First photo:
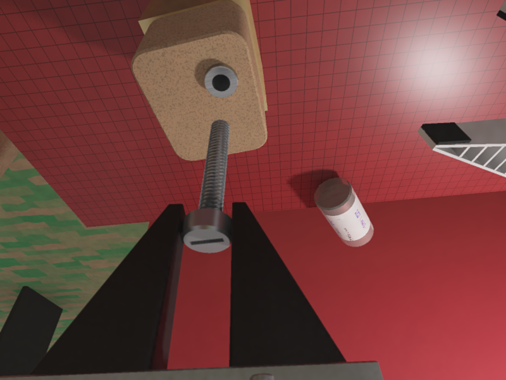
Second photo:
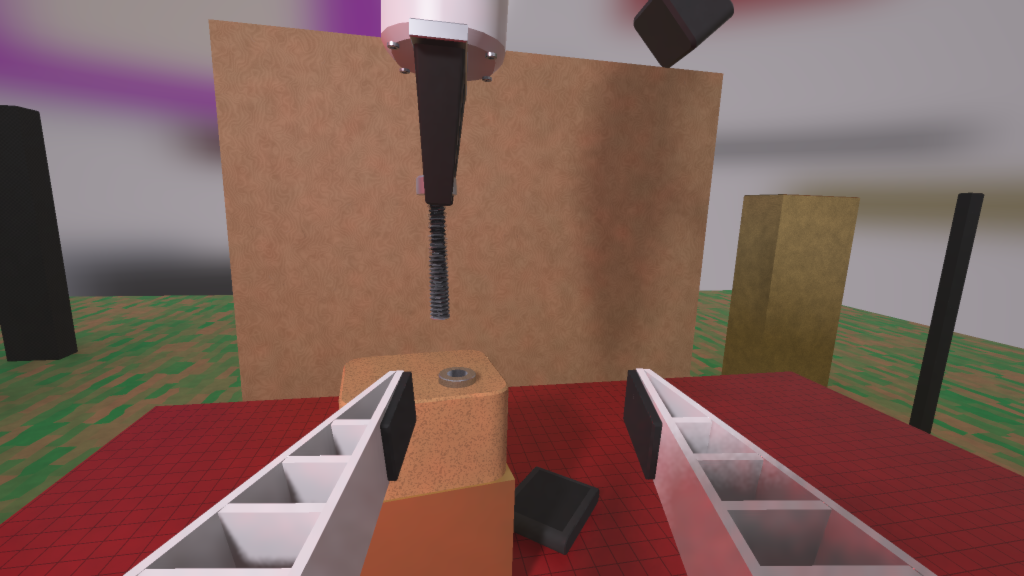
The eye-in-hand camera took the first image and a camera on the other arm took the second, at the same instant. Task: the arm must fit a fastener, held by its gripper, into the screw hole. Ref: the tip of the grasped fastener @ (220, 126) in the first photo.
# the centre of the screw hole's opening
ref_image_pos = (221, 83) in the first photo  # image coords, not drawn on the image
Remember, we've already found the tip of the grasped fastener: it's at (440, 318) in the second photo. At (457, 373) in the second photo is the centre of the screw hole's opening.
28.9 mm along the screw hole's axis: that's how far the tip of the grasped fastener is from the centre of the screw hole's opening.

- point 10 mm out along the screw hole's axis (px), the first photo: (220, 92)
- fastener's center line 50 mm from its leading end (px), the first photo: (211, 203)
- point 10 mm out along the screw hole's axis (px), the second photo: (457, 354)
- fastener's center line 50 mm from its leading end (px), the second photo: (437, 215)
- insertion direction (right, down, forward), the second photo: [-0.03, 0.98, 0.18]
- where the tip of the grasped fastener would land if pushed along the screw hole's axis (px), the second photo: (440, 373)
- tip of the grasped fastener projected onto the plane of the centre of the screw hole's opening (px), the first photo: (222, 96)

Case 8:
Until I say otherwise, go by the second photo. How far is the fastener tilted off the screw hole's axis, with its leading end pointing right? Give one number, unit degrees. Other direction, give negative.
2

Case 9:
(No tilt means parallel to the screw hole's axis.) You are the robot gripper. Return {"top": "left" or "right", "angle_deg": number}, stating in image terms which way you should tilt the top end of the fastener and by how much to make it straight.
{"top": "right", "angle_deg": 2}

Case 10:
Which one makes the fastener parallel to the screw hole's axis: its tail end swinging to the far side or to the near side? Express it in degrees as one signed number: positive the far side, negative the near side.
-3

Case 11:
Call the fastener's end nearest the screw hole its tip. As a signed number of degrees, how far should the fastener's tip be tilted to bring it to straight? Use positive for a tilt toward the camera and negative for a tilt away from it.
-3°
